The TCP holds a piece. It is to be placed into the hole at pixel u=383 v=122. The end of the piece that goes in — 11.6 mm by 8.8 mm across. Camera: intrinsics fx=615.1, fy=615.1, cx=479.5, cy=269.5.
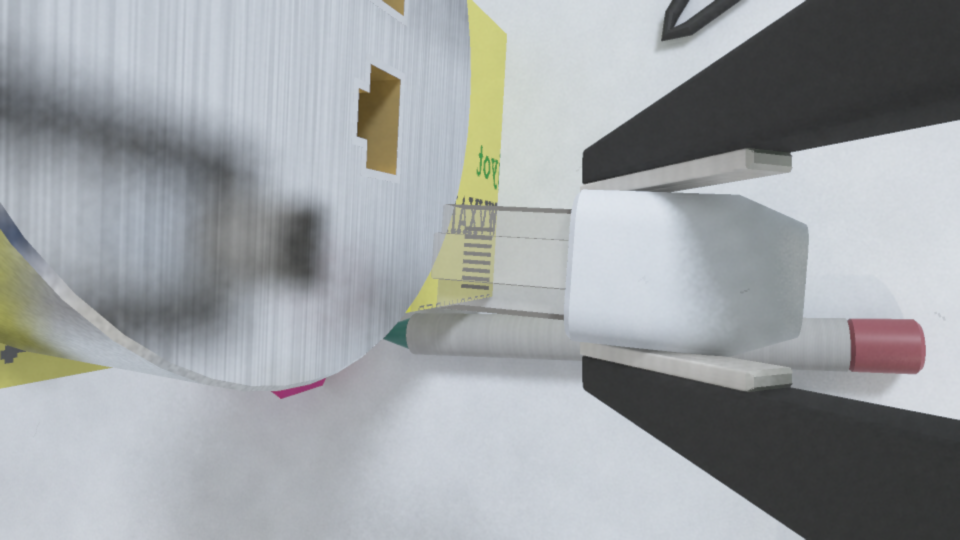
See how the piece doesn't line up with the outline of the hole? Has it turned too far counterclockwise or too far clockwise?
clockwise

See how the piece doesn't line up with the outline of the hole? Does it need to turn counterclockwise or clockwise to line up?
counterclockwise

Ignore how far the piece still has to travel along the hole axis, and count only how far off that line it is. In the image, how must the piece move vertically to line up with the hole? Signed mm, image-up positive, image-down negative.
+16 mm

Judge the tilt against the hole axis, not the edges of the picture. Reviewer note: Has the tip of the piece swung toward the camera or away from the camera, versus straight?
The tip has swung 4° toward the camera.

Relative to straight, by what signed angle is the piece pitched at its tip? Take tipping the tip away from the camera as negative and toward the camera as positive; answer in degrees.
+4°

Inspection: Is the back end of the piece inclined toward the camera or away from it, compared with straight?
The back end is inclined 4° away from the camera.
